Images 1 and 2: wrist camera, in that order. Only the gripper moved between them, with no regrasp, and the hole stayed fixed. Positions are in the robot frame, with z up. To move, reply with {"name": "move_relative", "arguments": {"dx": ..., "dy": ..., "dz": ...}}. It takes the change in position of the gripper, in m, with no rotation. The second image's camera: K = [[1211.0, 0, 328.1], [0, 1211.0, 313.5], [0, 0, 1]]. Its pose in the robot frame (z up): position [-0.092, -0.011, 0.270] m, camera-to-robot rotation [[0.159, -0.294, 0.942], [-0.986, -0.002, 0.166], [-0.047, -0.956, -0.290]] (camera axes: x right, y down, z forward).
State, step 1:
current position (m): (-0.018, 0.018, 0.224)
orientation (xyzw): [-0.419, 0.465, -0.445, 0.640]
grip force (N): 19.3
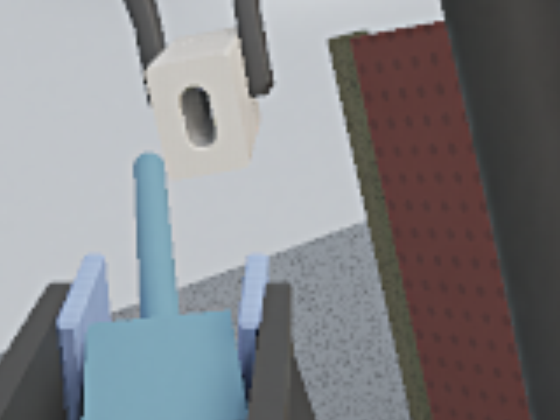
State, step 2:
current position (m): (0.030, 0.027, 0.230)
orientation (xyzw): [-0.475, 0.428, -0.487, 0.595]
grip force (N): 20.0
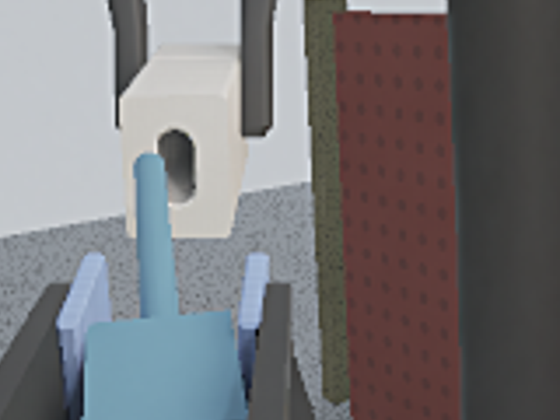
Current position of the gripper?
(0.030, 0.027, 0.230)
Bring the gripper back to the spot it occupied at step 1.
{"name": "move_relative", "arguments": {"dx": -0.048, "dy": -0.009, "dz": -0.006}}
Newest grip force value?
20.0 N
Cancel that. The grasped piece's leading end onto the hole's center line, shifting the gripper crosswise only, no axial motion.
{"name": "move_relative", "arguments": {"dx": 0.000, "dy": -0.002, "dz": -0.001}}
